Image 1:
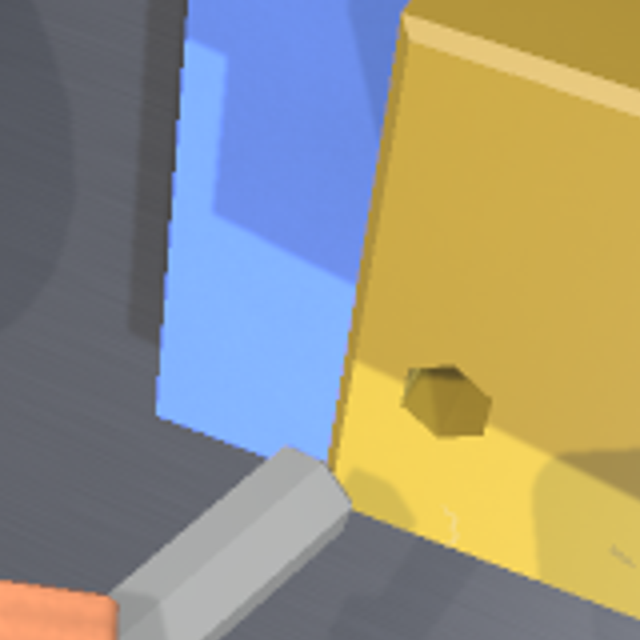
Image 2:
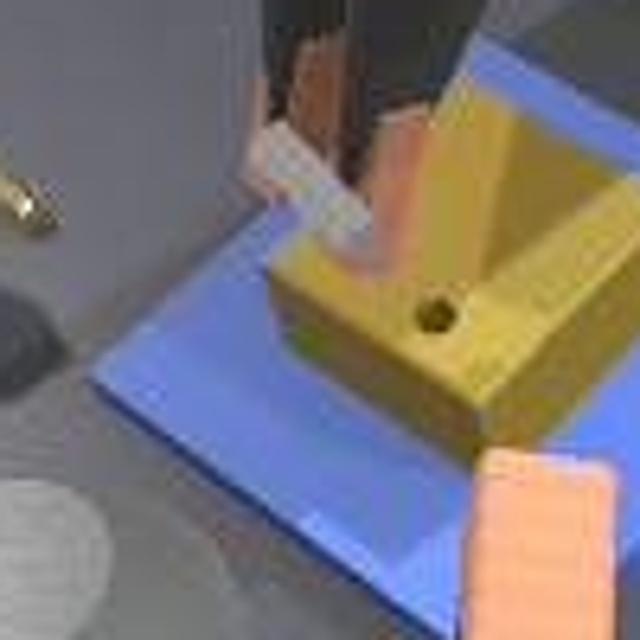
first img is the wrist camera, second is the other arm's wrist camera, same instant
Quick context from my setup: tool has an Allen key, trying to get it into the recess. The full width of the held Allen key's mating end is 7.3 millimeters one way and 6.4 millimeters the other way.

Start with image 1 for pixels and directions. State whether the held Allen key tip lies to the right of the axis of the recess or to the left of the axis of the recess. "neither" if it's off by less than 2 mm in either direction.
left

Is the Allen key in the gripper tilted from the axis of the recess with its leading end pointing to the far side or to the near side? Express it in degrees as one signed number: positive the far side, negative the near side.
-13

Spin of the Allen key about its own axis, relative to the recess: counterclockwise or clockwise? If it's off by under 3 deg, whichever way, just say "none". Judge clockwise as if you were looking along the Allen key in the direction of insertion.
clockwise

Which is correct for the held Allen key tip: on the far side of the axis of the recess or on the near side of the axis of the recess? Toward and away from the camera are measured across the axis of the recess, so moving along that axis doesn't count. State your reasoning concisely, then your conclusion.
Image 1: leading end at [318, 484], recess at [446, 402]
Image 2: leading end at [378, 257], recess at [435, 316]
Let g be the gap along the axis, d the offset away from image 1's camera, and s the offset to the right in image 1
s ≈ -5.3 mm
In image 1 it looks 9.0 mm out along the axis: 0.71 g + 0.7 d + 0.02 s = 9.0
In image 2 it looks 10.6 mm out along the axis: 0.61 g - 0.71 d + 0.35 s = 10.6
Solving: g = 16.3 mm, d = -3.5 mm
Final answer: near side

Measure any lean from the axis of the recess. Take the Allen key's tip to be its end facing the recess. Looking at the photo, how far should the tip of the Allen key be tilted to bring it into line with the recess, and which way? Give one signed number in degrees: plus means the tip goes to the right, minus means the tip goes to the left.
-18°

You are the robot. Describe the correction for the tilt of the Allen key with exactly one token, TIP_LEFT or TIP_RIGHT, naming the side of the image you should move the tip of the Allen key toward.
TIP_LEFT
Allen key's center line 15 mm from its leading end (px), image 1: [163, 618]
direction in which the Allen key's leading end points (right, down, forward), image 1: [0.72, -0.59, 0.38]
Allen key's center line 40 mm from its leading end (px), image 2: [294, 169]
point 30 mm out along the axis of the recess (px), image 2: [407, 194]
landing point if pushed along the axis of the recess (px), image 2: [395, 321]
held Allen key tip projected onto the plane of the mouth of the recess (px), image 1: [399, 338]

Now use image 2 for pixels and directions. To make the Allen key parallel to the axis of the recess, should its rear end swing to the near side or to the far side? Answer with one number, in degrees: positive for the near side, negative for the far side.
-19

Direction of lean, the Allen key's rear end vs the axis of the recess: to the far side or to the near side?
near side
